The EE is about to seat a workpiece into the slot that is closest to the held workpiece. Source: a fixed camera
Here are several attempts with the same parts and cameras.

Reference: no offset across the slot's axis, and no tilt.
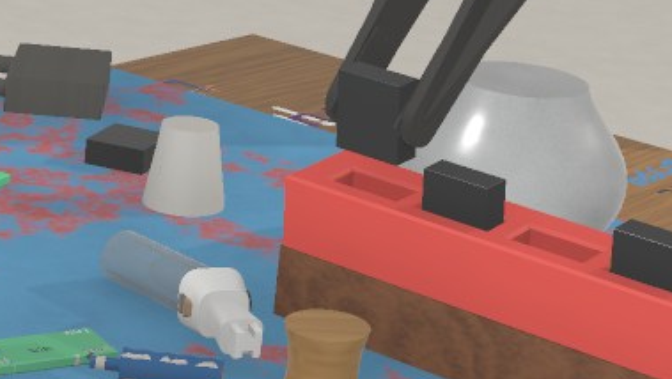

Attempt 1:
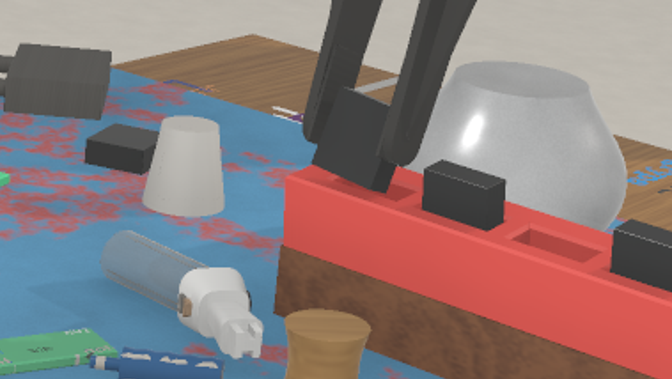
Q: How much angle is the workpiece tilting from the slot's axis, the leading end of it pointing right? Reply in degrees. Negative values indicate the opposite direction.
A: -19

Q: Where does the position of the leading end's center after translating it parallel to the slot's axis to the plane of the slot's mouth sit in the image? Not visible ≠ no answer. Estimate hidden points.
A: x=347, y=188

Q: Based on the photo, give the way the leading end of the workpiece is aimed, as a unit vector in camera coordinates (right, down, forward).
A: [-0.36, 0.93, 0.02]

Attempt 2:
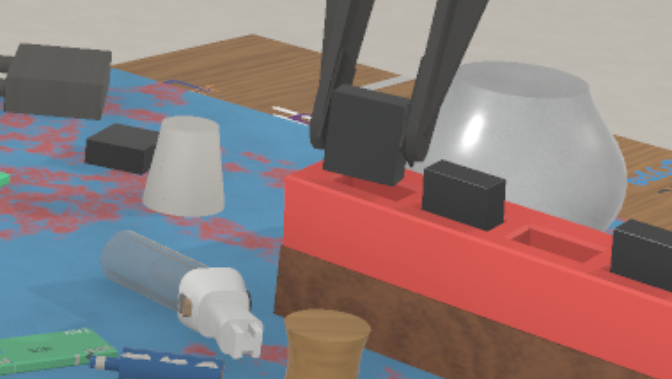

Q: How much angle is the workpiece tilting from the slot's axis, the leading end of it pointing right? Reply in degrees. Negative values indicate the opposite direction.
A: -5

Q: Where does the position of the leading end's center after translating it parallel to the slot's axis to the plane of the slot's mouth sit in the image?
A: x=362, y=184

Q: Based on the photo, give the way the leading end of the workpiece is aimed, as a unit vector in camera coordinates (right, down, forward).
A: [-0.13, 0.96, 0.26]

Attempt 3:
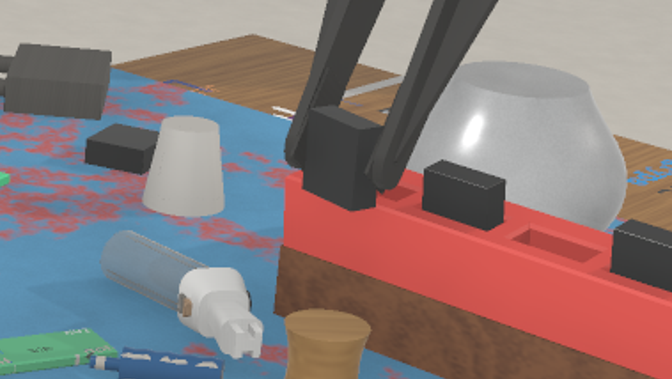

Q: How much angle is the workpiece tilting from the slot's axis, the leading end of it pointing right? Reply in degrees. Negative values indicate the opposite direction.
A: -4

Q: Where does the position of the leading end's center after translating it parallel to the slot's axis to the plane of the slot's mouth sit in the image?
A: x=338, y=200

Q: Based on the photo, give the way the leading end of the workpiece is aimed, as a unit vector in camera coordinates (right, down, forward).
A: [-0.10, 0.96, 0.24]

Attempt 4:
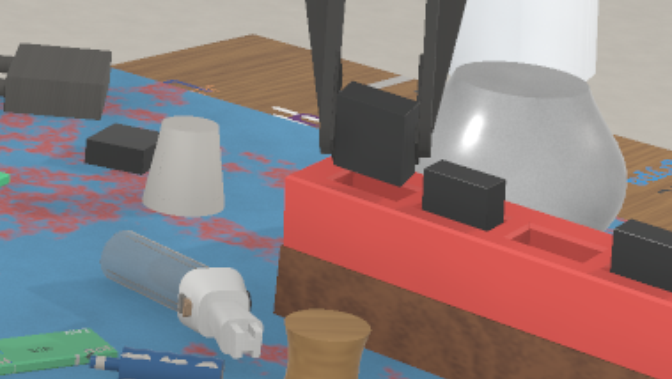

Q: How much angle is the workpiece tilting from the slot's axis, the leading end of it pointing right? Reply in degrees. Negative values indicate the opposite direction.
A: -1

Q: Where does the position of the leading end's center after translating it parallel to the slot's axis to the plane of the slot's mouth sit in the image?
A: x=373, y=183

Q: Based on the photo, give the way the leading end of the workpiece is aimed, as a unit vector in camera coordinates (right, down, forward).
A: [-0.06, 0.87, 0.49]

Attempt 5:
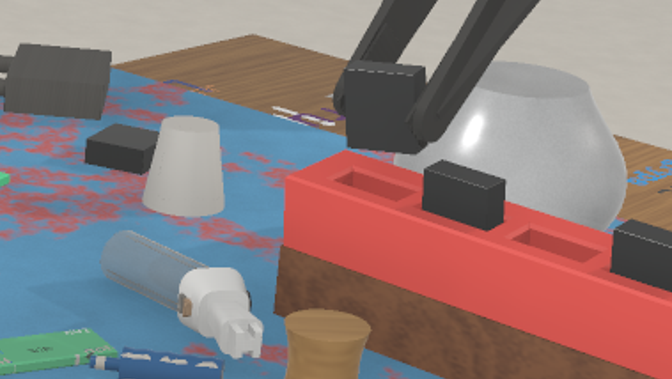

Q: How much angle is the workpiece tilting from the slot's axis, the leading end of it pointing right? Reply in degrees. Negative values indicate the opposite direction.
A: 4

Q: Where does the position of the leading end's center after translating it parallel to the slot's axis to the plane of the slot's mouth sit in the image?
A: x=386, y=177

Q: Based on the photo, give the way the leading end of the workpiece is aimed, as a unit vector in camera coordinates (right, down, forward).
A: [0.03, 0.96, 0.27]

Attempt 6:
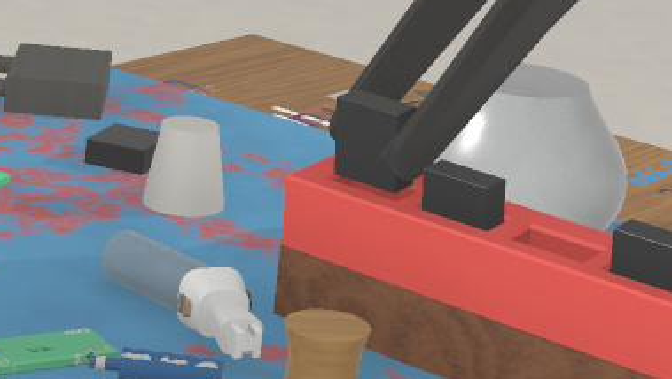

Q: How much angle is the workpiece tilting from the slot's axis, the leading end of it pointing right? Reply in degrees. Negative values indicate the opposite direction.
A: 0

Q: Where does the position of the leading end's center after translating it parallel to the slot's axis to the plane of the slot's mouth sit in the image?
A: x=373, y=183

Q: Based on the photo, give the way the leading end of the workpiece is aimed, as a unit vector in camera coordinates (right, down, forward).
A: [-0.04, 0.95, 0.32]

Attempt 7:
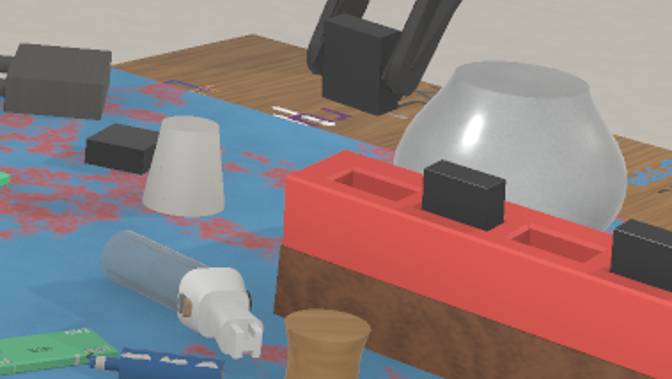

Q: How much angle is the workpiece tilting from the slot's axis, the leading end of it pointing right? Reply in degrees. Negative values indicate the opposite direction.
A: 0

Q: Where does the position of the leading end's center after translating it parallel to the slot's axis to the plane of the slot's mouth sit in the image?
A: x=357, y=163

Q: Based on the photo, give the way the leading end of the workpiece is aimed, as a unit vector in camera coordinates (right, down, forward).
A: [-0.04, 0.94, 0.33]
